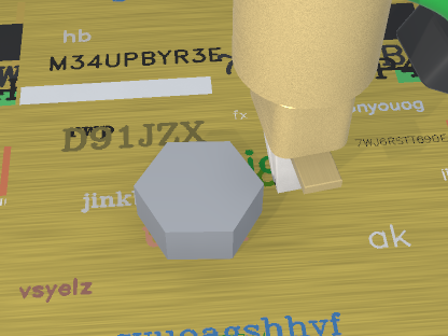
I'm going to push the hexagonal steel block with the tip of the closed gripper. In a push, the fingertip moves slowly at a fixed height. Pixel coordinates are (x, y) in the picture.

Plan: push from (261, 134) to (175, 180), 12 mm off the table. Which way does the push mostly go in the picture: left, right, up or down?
left

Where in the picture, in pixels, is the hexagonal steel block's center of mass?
(199, 199)

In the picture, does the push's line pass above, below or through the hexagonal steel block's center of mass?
Above it

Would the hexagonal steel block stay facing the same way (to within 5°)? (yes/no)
no
